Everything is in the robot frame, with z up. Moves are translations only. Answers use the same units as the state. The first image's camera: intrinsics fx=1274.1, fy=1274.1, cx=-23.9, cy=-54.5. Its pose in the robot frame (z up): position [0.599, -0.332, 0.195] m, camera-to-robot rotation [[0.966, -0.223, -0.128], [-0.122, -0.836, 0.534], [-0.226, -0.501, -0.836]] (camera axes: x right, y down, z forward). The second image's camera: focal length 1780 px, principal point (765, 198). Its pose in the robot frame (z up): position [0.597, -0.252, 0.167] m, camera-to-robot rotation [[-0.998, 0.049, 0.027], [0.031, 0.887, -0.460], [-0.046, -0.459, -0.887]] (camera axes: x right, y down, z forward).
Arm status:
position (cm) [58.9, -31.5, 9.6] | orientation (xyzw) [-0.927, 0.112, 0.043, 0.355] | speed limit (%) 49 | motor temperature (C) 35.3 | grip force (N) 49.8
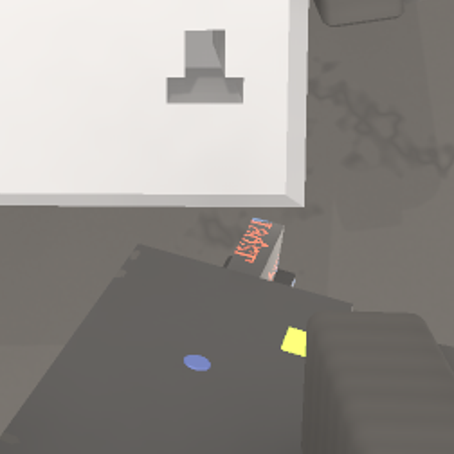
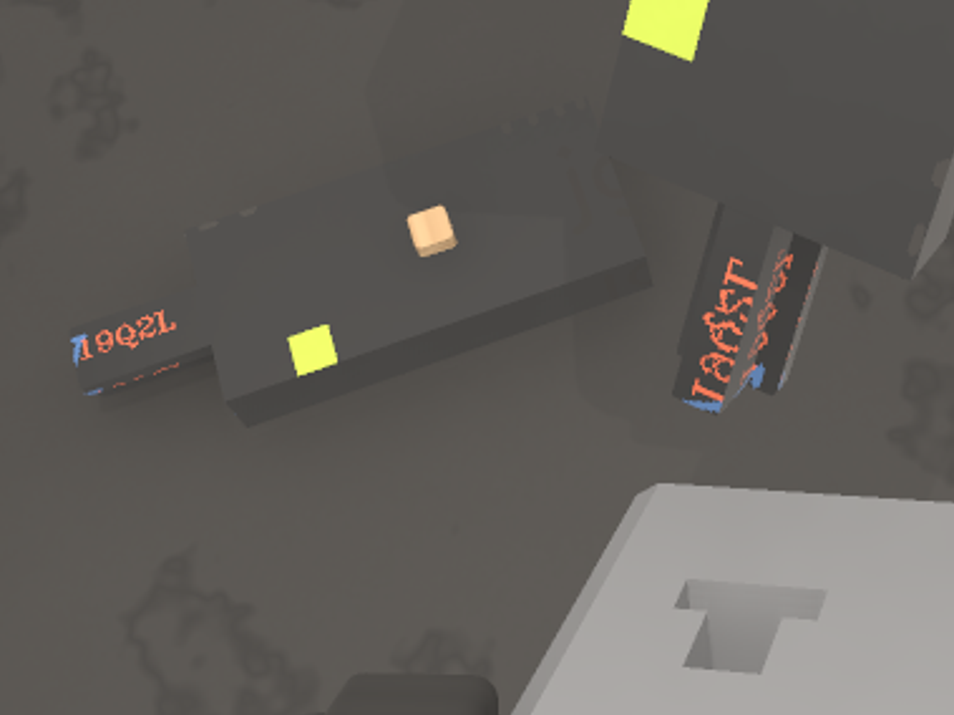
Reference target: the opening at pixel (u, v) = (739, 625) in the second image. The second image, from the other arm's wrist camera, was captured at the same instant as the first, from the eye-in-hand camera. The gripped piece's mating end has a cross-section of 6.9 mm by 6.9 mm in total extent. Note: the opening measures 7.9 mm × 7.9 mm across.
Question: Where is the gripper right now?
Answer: [58.9, -31.5, 9.6]
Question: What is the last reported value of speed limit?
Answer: 49%
